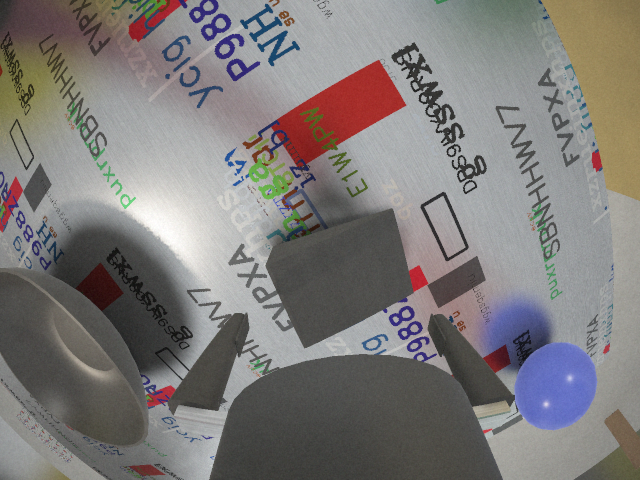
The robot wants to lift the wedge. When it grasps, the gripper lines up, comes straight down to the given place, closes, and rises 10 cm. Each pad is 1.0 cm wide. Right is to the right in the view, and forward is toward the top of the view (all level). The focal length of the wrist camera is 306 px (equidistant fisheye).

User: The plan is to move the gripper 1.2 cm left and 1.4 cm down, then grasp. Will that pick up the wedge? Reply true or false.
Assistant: false

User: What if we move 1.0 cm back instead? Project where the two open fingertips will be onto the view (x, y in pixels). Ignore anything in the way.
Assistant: (250, 336) and (425, 336)
